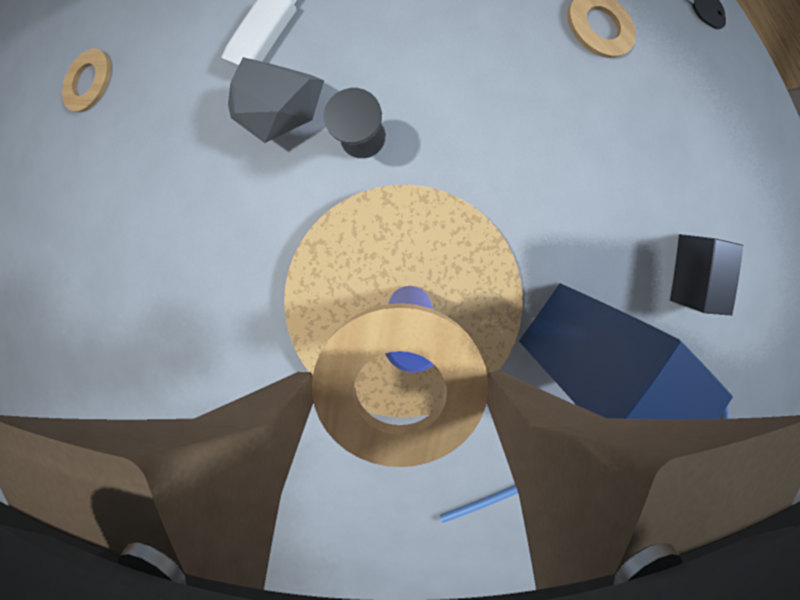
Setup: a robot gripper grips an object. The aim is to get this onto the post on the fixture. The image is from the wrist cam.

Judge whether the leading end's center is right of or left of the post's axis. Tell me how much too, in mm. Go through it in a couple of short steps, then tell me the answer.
Leading end at (400, 386), post at (413, 346)
Gap along the axis ≈ 30.3 mm
Pushed straight on, it lands at (400, 343)
Its miss has a component of 13.7 px left
Scale that way ≈ 3.4 px/mm
Offset = 13.7 / 3.4 = 4.0 mm
So: Left, 4.0 mm
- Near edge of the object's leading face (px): (395, 303)
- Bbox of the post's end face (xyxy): [389, 323, 437, 368]
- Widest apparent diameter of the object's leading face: 168 px
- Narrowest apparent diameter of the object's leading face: 152 px
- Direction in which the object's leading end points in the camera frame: [0.00, -0.21, 0.98]
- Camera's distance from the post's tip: 11.7 cm
